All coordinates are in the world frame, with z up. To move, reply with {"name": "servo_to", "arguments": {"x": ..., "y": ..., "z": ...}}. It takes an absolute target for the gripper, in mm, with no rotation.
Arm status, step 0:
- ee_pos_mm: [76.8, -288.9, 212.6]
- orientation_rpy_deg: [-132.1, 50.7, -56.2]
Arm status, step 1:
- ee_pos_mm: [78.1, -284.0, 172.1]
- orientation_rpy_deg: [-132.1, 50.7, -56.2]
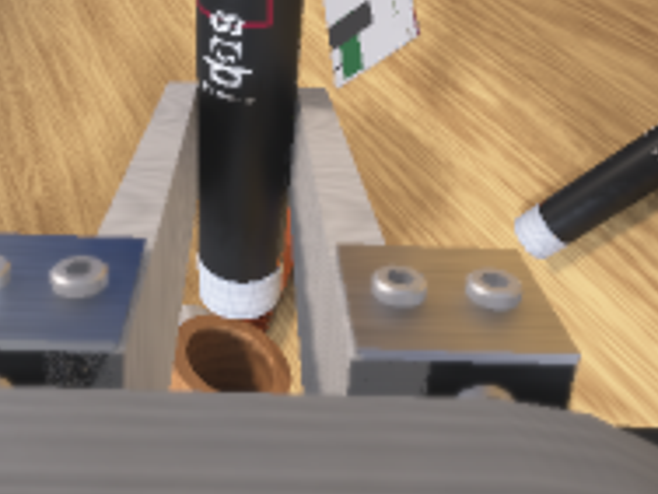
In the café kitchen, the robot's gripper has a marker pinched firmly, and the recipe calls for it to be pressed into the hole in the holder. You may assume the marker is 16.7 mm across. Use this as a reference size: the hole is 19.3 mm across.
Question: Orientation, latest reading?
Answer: [-132.1, 50.7, -56.2]
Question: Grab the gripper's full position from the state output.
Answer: [78.1, -284.0, 172.1]
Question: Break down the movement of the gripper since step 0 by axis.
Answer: [1.3, 4.9, -40.5]
